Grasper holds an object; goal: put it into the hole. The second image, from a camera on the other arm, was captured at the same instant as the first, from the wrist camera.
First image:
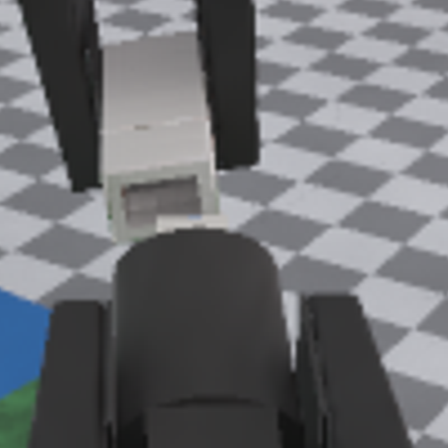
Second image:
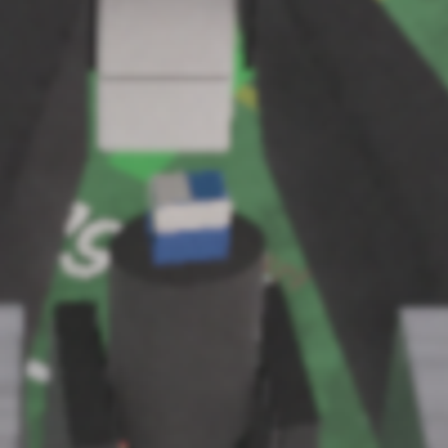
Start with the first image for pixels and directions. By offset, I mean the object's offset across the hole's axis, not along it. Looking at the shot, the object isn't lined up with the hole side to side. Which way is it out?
Right
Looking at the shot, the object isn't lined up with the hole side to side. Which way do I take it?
Left
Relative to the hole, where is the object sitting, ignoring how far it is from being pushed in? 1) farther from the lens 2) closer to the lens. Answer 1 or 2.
2
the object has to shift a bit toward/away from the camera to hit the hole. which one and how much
away, 1 mm
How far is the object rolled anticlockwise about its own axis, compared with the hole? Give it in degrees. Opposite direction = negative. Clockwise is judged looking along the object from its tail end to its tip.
-7.5
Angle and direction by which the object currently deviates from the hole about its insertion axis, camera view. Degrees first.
7.5° clockwise
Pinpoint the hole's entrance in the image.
(162, 202)
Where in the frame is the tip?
(191, 233)
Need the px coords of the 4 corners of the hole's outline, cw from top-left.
(120, 186), (197, 174), (203, 218), (127, 229)
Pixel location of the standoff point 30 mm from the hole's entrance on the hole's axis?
(171, 359)
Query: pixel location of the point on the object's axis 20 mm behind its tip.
(200, 341)
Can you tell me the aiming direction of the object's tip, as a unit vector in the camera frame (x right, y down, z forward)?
[0.01, -0.61, 0.79]
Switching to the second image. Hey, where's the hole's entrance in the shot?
(161, 118)
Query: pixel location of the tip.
(189, 187)
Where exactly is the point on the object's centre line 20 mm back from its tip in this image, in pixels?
(183, 321)
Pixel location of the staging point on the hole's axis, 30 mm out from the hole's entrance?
(155, 324)
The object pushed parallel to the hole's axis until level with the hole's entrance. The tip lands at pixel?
(192, 123)
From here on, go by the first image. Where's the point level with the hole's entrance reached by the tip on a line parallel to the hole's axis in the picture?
(188, 192)
